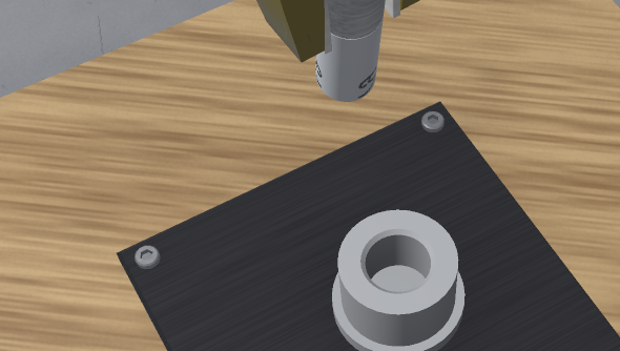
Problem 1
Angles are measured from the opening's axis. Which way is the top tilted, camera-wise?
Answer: Toward the camera.

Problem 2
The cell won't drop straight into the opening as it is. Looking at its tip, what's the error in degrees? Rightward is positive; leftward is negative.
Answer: -3.9°

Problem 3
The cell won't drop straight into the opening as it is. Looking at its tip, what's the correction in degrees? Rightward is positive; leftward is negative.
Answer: +3.9°

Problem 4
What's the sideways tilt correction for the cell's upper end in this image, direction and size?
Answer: Left, 3.9°

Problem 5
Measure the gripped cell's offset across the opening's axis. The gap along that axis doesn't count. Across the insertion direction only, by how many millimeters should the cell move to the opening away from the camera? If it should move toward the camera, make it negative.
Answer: -13.3 mm

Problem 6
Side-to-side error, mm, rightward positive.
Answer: -8.3 mm

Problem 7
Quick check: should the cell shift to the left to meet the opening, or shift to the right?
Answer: It should shift to the right.
